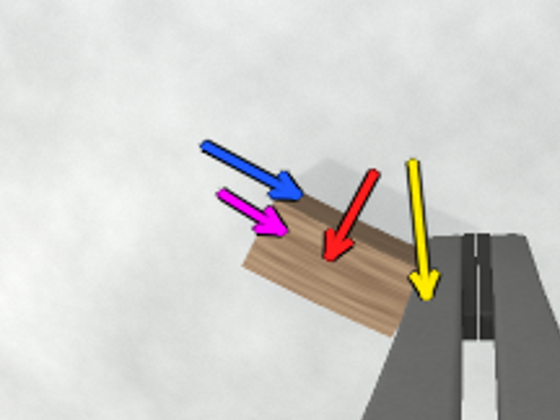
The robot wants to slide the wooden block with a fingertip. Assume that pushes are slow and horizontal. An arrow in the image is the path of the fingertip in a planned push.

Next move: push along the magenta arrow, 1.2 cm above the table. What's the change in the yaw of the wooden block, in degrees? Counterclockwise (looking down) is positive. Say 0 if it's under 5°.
0

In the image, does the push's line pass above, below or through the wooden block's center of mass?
Through it

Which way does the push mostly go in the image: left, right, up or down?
right

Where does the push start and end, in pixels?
From (222, 194) to (281, 230)
